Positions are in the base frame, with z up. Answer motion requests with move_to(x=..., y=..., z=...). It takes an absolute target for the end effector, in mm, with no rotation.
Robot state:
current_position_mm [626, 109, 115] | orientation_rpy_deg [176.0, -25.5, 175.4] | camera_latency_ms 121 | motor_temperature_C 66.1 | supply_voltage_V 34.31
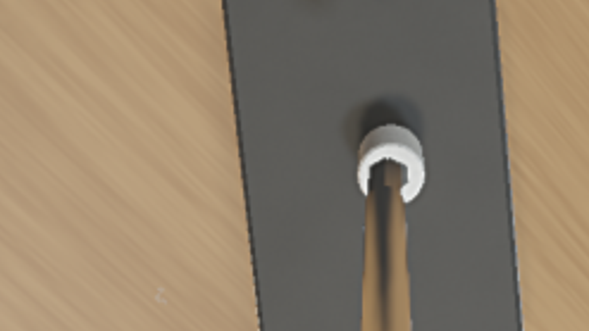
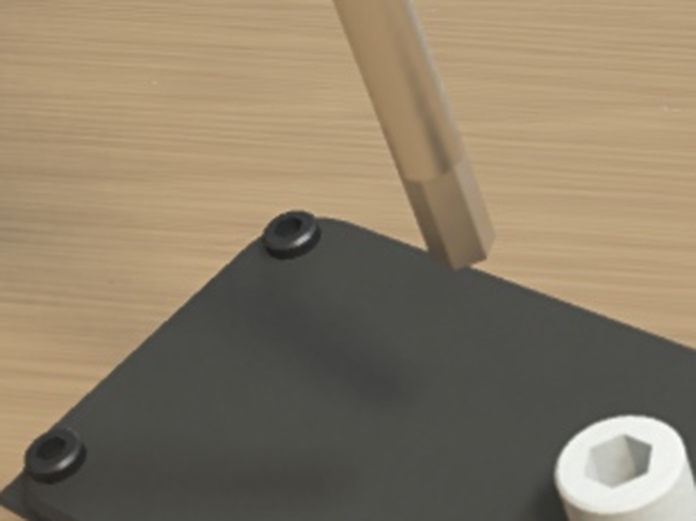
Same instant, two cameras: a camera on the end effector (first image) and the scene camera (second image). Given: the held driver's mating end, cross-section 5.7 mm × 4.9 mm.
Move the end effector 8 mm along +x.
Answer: move_to(x=634, y=109, z=115)
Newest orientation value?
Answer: [176.0, -25.5, 175.4]
